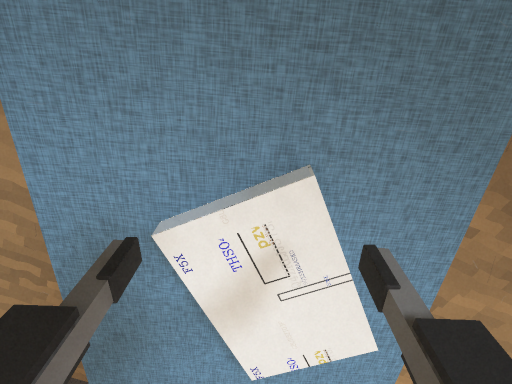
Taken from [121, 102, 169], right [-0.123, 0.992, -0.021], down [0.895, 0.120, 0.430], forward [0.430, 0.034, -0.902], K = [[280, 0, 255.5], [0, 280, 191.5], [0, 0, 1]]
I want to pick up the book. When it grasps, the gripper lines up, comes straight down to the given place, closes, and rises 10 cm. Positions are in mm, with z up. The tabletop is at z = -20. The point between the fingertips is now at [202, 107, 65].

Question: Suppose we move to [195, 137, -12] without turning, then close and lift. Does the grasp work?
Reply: No
